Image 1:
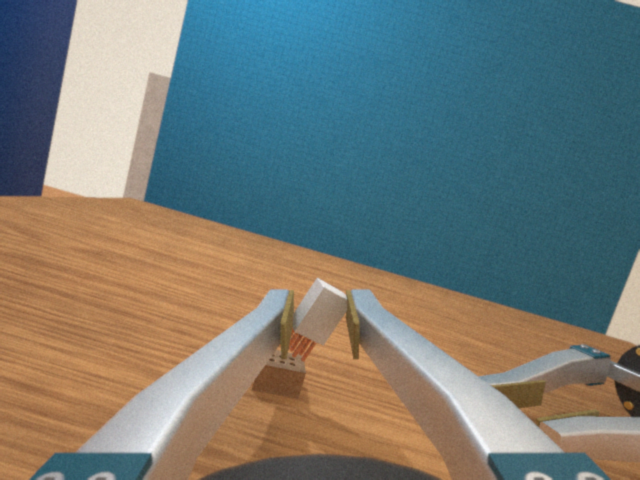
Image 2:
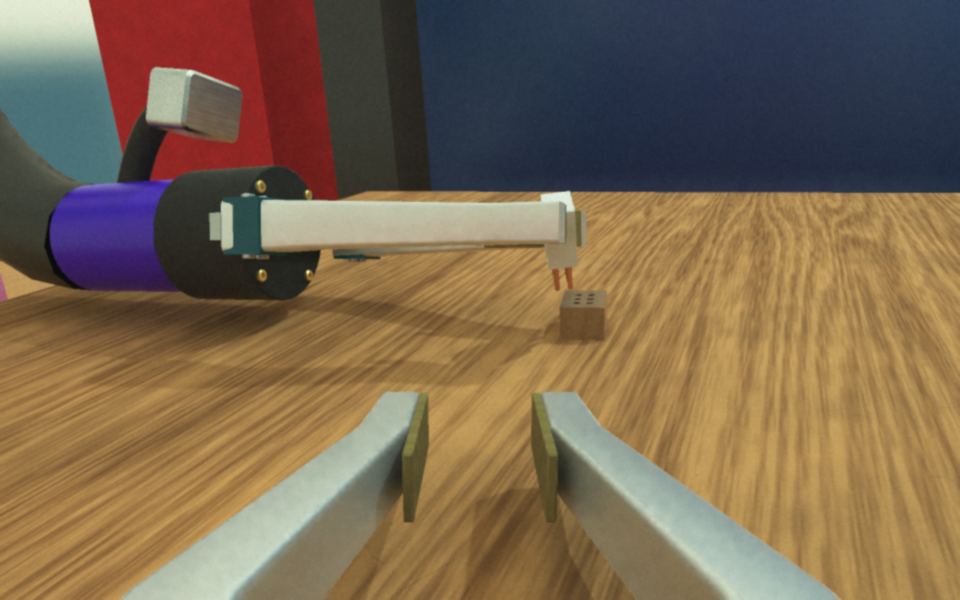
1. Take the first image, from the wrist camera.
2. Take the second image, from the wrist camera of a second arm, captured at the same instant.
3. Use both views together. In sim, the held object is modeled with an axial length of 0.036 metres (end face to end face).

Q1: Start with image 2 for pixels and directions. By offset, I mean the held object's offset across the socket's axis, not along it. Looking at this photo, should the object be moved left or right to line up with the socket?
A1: It should be moved right.
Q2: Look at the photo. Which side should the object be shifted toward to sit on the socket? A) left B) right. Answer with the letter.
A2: B
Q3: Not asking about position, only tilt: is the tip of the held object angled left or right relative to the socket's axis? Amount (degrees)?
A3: 2° right
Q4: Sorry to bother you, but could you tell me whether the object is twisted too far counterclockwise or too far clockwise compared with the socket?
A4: Counterclockwise
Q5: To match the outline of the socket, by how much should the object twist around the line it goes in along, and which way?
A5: Clockwise, 12°.
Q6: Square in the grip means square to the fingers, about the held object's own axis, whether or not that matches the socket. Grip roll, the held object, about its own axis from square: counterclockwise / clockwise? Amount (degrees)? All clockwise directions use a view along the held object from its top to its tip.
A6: 20° counterclockwise
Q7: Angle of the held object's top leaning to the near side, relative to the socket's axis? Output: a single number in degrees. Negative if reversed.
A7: 18
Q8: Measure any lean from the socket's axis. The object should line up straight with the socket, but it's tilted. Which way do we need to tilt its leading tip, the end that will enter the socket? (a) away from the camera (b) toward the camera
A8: b
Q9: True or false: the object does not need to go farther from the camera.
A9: False
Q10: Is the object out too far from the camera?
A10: No
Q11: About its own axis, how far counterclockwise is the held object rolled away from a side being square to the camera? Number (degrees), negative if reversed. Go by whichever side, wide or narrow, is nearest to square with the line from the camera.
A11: 4
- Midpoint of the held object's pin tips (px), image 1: (292, 353)
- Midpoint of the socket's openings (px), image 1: (282, 359)
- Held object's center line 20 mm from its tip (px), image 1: (316, 317)
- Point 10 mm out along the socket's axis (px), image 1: (287, 340)
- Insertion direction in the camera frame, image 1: [-0.27, 0.95, 0.12]
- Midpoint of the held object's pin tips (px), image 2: (562, 281)
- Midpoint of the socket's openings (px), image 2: (583, 298)
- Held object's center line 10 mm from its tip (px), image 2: (561, 260)
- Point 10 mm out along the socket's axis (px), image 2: (583, 274)
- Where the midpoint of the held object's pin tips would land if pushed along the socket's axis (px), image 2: (563, 300)
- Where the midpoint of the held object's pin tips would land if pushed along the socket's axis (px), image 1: (287, 368)
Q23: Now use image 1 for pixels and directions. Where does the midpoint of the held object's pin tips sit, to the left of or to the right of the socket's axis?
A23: Right
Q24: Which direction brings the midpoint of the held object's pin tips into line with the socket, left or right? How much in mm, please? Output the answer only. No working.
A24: 4 mm left
